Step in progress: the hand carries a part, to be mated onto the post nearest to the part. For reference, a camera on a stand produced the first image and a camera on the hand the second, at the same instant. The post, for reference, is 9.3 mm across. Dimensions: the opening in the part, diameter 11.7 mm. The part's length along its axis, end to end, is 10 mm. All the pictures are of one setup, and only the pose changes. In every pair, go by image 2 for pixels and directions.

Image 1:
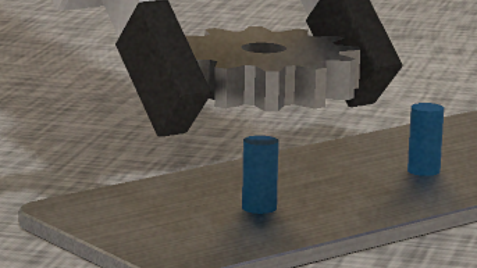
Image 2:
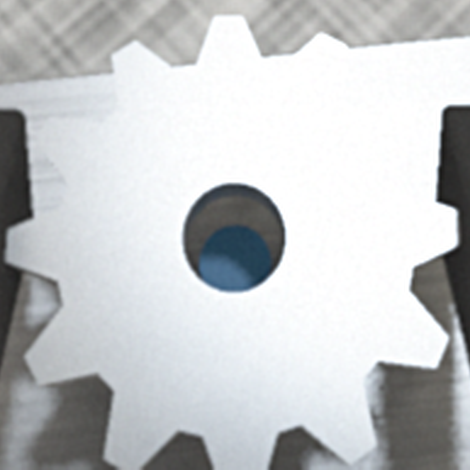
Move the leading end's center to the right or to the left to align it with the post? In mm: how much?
0.0 mm
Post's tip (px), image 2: (235, 262)
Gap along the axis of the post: 14.5 mm

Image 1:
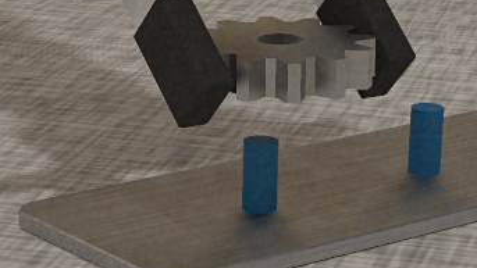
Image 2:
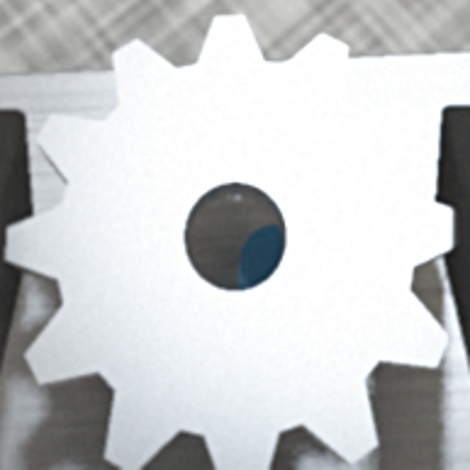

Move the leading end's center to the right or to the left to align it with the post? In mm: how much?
Right, 5.6 mm
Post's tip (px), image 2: (275, 261)
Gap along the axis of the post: 16.1 mm

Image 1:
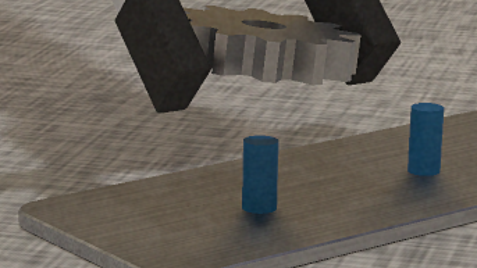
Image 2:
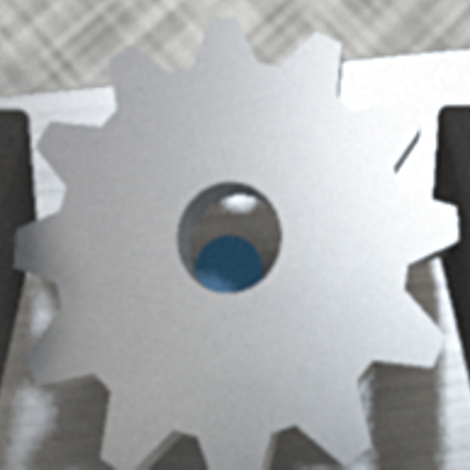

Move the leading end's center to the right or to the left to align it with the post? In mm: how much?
Left, 1.4 mm
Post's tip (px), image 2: (228, 271)
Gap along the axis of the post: 20.7 mm
